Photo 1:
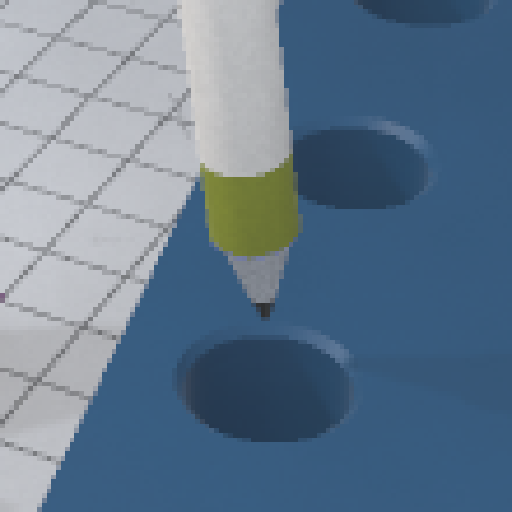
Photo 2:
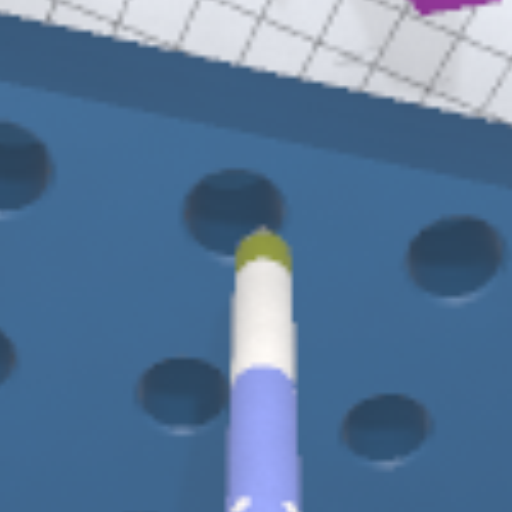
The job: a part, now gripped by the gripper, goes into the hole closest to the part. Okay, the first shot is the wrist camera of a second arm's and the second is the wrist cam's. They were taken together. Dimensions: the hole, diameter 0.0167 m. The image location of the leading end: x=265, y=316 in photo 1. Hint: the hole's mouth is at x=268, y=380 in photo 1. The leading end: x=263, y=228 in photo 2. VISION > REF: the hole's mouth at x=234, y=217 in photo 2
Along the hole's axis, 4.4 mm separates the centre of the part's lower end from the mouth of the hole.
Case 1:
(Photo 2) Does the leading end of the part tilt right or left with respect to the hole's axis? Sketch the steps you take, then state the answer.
Leading end at x=263, y=228
50 mm back along its center line: x=263, y=382
If it were straight, that would be at x=279, y=417
The difference has a component of 14.4 px left
At about 7.23 px/mm, that's 14.4 / 7.23 = 2.0 mm
Its back end leans asin(2.0 / 50) = 2° that way, so its leading end points right
Answer: right

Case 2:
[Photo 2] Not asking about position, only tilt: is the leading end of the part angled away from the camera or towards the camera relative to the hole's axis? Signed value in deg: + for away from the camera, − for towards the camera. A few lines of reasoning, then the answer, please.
Leading end at x=263, y=228
50 mm back along its center line: x=263, y=382
If it were straight, that would be at x=279, y=417
The difference has a component of 34.3 px towards the camera
At about 5.63 px/mm, that's 34.3 / 5.63 = 6.1 mm
Its back end leans asin(6.1 / 50) = 7° that way, so its leading end points away from the camera
Answer: 7
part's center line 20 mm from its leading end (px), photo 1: x=245, y=155
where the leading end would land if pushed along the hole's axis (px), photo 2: x=261, y=214
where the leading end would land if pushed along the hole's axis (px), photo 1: x=264, y=351

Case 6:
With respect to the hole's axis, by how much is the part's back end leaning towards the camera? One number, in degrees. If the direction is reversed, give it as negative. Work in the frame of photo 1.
3
